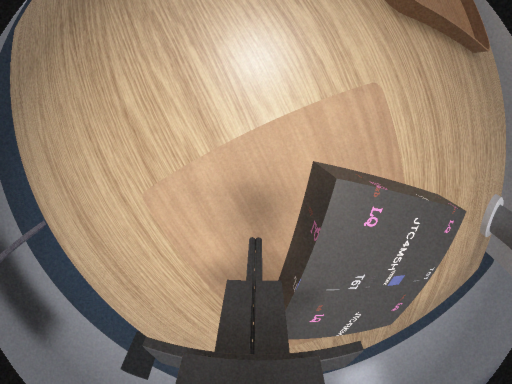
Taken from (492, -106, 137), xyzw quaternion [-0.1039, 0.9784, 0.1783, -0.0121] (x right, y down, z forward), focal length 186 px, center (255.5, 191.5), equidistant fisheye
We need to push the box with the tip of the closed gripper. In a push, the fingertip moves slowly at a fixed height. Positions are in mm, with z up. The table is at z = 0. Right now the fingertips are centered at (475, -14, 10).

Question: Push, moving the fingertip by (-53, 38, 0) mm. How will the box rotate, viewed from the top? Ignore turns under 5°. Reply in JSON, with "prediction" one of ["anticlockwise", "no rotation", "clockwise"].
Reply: {"prediction": "anticlockwise"}
